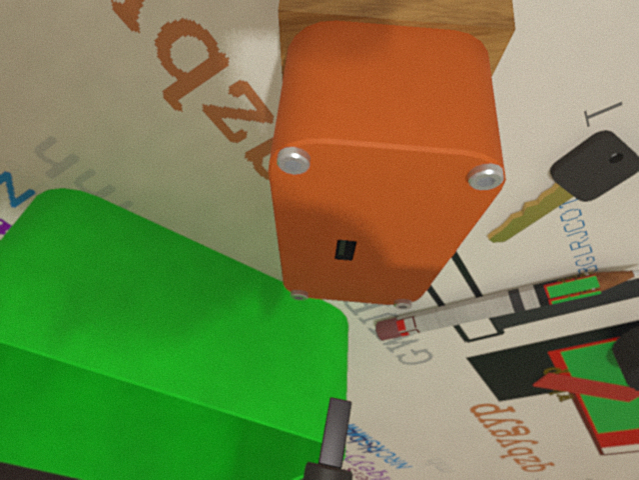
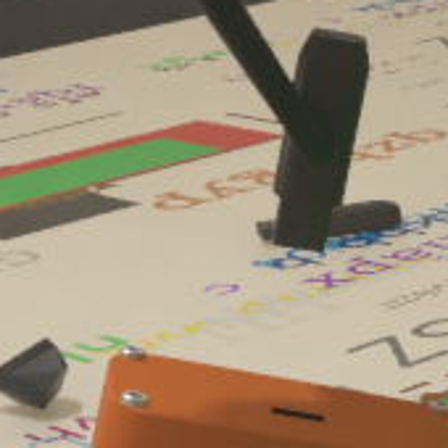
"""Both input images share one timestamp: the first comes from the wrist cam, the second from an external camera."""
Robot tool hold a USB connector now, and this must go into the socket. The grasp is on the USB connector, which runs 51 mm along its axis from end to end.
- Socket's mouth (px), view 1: [345, 250]
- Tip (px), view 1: [339, 403]
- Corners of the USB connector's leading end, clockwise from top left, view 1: [330, 396], [352, 401], [348, 409], [328, 405]
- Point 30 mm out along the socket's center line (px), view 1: [338, 364]
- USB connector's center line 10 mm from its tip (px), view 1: [330, 455]
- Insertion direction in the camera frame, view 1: [0.08, -0.89, 0.45]
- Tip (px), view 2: [297, 246]
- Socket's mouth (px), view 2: [298, 414]
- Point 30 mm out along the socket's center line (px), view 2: [325, 293]
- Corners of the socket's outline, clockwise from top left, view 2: [270, 406], [323, 415], [325, 422], [272, 413]
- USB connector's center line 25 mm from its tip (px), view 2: [317, 144]
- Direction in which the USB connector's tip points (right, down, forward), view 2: [-0.22, 0.92, 0.32]
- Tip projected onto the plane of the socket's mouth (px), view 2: [261, 407]
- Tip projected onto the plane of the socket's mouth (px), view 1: [349, 236]
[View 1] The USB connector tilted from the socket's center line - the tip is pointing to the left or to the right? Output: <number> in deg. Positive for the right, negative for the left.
7
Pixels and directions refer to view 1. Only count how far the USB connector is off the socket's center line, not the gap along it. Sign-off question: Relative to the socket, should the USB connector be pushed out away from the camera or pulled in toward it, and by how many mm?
Out away from the camera, 8.7 mm
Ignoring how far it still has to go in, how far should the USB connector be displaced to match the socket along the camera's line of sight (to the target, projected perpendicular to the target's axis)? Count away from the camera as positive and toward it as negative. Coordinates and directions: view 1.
+8.7 mm
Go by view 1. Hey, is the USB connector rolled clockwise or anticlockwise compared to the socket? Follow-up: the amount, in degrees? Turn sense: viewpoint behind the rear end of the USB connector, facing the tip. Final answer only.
2° anticlockwise
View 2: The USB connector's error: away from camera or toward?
Toward the camera.
